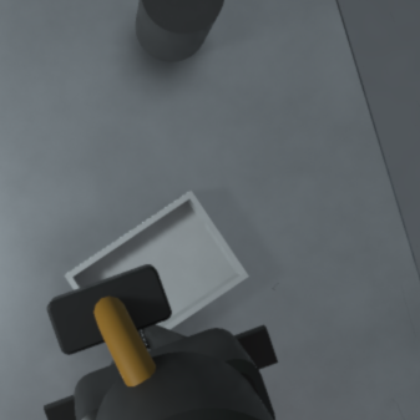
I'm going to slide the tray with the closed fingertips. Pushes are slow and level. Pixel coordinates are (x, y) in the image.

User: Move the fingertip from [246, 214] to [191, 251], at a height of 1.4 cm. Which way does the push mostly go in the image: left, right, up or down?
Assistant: left

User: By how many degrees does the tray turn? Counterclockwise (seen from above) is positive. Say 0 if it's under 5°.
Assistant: 0
